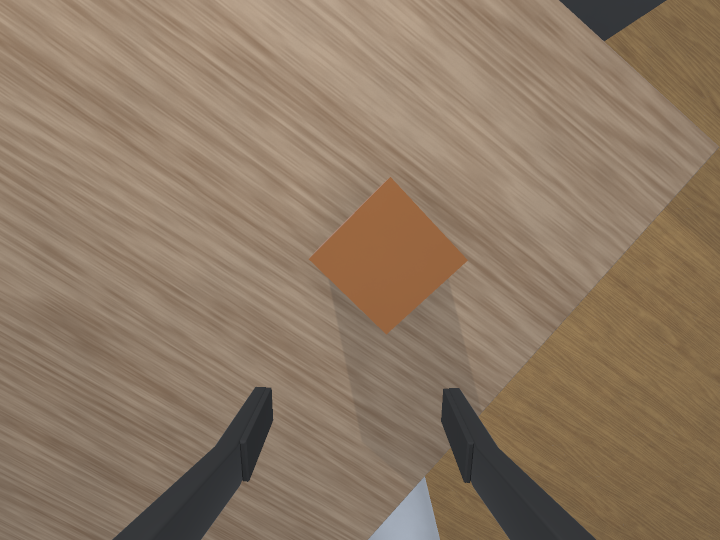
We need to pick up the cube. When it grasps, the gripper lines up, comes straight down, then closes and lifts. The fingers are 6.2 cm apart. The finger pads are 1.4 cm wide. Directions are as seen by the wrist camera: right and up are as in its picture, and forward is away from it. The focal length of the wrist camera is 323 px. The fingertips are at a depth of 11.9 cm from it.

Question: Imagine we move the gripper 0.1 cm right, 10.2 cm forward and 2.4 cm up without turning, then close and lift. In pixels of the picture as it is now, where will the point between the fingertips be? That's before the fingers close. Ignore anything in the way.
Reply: (360, 307)

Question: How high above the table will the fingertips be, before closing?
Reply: 2.6 cm

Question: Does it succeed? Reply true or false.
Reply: false

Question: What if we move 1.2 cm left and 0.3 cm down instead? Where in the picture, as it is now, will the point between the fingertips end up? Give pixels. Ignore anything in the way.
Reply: (325, 411)

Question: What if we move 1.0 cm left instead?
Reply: (329, 404)

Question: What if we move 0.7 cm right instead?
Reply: (375, 404)

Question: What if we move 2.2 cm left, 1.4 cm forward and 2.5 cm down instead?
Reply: (303, 449)

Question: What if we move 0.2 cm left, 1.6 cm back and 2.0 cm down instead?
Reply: (349, 487)

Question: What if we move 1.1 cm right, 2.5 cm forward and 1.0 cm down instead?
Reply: (382, 402)

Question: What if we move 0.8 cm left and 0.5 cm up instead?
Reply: (334, 391)

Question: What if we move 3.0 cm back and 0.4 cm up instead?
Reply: (356, 435)
